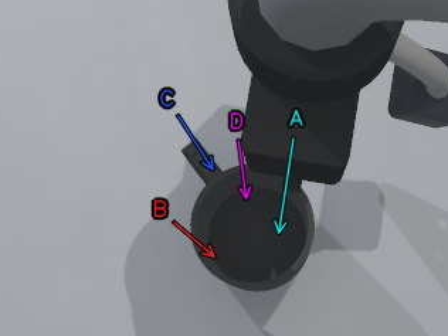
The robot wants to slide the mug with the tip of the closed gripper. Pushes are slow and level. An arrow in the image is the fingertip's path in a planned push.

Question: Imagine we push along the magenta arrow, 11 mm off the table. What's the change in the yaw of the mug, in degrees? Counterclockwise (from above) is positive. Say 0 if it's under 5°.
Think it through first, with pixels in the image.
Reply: The push goes from [238, 140] to [246, 198].
In the image, it goes mostly down.
The center of mass is at [249, 224]. Projected to the push's height, it's at [251, 228].
The push's line passes through the center of mass.
Pushing down, through the center of mass, slides it with almost no turn.
Answer: 0
